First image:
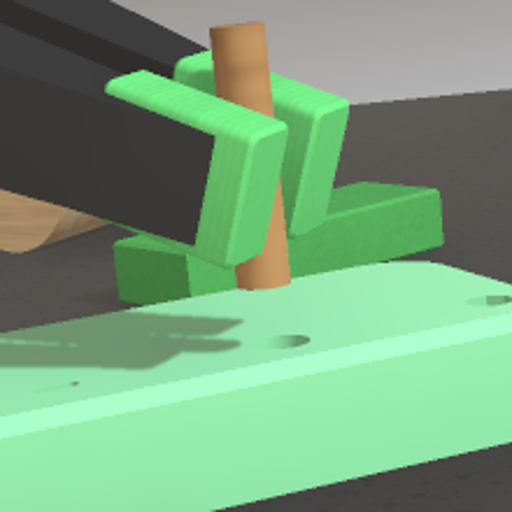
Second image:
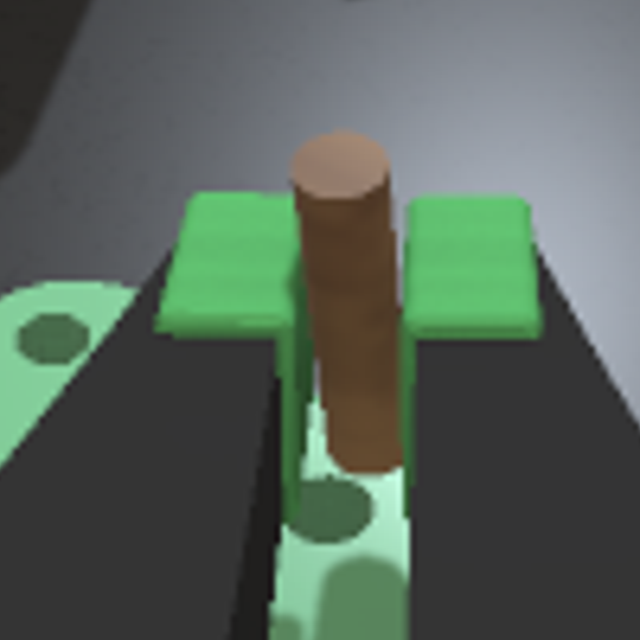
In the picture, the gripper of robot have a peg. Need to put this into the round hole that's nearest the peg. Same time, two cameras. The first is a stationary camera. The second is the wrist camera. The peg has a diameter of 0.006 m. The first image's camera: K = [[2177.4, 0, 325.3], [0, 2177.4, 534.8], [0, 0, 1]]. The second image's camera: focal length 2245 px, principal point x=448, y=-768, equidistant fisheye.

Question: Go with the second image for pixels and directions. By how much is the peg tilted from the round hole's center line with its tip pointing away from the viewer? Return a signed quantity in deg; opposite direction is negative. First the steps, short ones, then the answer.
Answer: Tip at x=370, y=444
20 mm back along its center line: x=349, y=254
If it were straight, that would be at x=360, y=248
The difference has a component of 5.2 px toward the viewer
At about 10.94 px/mm, that's 5.2 / 10.94 = 0.5 mm
Its back end leans asin(0.5 / 20) = 1° that way, so its tip points away from the viewer
So: 1
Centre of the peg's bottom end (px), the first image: x=263, y=285
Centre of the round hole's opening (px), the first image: x=281, y=342
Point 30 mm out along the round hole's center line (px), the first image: x=256, y=73
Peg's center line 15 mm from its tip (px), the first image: x=249, y=148
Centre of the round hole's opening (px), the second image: x=327, y=509
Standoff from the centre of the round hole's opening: 7.3 mm
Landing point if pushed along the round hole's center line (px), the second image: x=373, y=507
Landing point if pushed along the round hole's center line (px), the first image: x=270, y=349
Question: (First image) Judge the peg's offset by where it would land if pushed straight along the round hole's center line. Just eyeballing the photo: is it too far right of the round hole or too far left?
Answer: It's too far left.
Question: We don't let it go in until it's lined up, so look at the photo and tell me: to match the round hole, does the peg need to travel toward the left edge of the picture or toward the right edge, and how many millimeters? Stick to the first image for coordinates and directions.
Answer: Toward the right edge, 1.4 mm
